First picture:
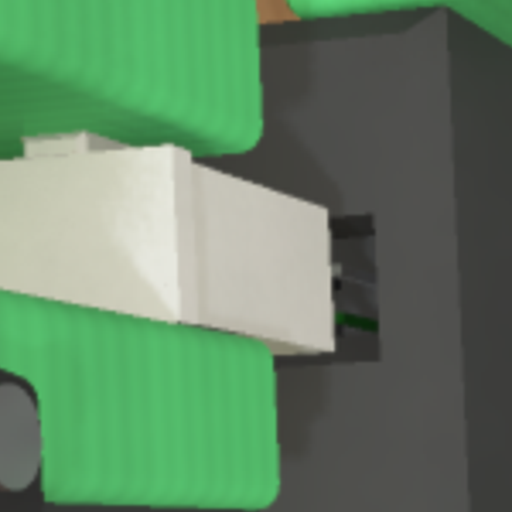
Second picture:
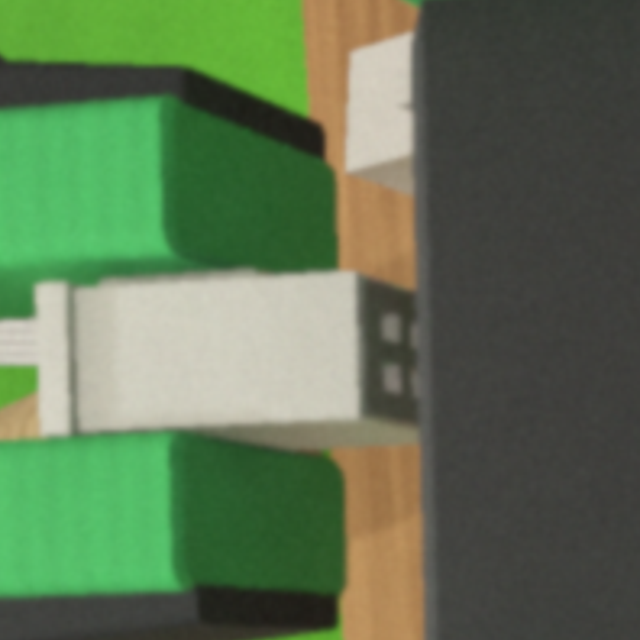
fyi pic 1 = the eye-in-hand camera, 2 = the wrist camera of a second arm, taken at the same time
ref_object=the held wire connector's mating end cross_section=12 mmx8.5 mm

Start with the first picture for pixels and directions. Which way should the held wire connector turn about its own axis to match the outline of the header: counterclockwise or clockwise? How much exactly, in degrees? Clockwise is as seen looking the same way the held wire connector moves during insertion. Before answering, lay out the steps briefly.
Across its tip, its midline runs from [237, 217] to [243, 358]
Matched to the header, that would run from [237, 217] to [243, 358]
So it's rolled about 0°
Final answer: 0°
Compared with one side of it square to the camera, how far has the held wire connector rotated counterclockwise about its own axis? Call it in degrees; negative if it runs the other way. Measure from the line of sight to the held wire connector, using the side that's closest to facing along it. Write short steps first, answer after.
Across its tip, its midline runs from [237, 217] to [243, 358]
Square to the camera, that would run from [255, 219] to [225, 356]
So it's rolled about 17° counterclockwise
Final answer: 17
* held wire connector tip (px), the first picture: [240, 288]
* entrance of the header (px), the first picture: [282, 294]
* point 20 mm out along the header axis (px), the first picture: [120, 253]
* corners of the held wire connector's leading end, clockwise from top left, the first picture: [146, 225], [329, 210], [336, 351], [153, 364]
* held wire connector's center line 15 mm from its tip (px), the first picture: [112, 257]
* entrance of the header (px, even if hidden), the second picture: [500, 351]
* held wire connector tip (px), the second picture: [419, 359]
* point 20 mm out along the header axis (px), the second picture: [202, 367]
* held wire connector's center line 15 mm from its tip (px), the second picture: [199, 372]
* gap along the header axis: 5.4 mm
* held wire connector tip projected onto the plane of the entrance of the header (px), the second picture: [501, 355]
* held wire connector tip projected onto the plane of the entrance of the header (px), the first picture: [280, 297]
